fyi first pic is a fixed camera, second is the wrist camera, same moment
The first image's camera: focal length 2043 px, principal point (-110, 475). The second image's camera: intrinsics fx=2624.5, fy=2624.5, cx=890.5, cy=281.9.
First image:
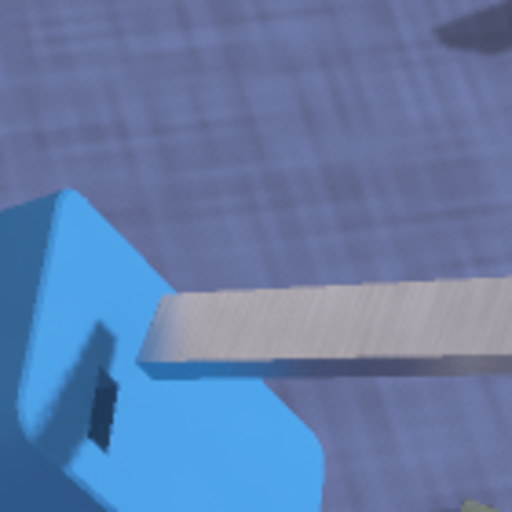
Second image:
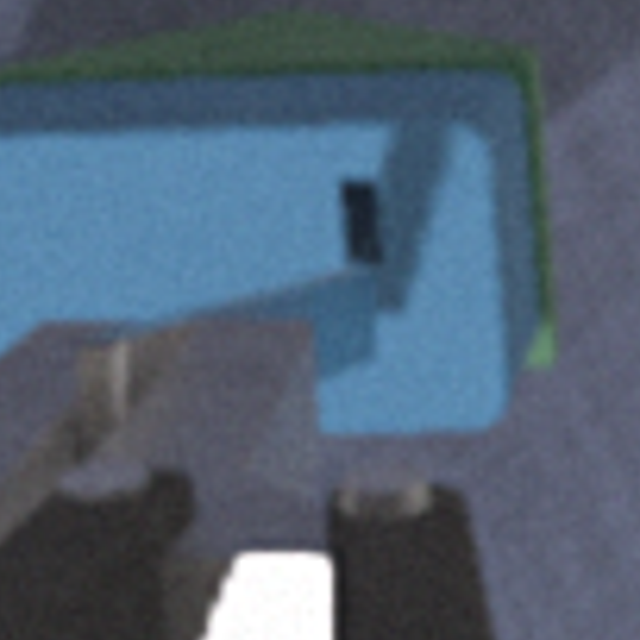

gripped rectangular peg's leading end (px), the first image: (152, 337)
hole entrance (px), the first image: (103, 410)
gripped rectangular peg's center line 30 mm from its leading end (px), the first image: (426, 328)
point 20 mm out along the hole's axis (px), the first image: (284, 366)
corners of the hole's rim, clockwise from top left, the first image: (99, 365), (119, 384), (107, 455), (87, 437)
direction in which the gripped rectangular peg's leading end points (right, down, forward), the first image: [-0.71, -0.02, 0.71]
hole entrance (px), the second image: (360, 222)
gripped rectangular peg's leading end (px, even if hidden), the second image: (361, 313)
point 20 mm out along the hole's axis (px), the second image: (314, 285)
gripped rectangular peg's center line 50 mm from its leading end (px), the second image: (208, 365)
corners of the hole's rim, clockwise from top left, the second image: (337, 178), (376, 177), (383, 265), (345, 266)
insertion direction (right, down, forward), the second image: [0.00, -0.29, 0.96]
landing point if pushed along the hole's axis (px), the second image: (371, 297)
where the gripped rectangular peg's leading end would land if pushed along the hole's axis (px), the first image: (112, 347)

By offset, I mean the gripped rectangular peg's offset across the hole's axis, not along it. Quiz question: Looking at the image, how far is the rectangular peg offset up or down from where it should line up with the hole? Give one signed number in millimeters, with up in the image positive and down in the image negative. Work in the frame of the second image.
-7.2 mm

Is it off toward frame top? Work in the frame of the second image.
No

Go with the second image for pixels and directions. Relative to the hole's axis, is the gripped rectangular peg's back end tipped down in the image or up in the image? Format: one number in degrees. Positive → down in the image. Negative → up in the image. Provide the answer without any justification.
-13

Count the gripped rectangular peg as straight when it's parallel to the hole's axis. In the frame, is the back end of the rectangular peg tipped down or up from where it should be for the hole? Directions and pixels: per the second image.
up

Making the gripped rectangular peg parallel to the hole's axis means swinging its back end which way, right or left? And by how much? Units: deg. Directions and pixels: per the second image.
right, 1 degree

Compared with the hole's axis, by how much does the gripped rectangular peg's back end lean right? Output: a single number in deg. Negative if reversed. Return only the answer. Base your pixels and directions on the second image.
-1

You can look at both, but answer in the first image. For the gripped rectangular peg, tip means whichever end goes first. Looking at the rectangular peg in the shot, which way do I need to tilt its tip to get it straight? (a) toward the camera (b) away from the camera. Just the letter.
a

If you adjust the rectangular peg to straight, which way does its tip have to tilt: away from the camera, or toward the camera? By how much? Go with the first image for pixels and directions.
Toward the camera, 8 degrees
